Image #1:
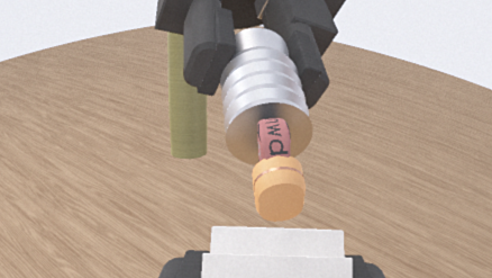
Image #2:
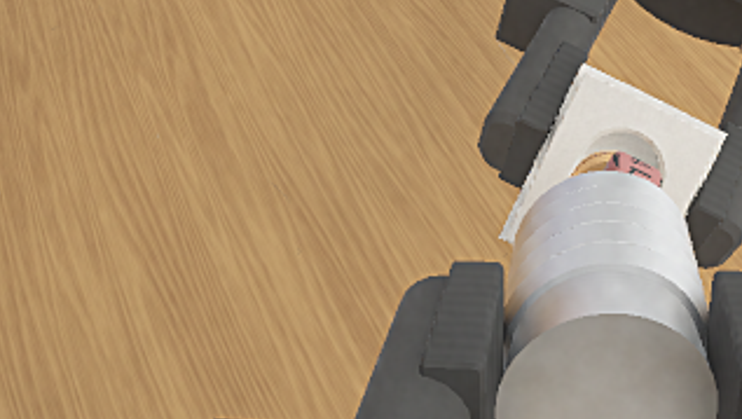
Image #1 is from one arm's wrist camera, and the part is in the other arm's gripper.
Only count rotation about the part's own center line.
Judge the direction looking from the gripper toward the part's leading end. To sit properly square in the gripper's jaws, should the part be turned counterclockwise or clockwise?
Counterclockwise

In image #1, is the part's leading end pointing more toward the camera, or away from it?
Toward

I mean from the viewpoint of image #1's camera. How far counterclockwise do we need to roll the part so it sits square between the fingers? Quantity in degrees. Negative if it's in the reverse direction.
-25
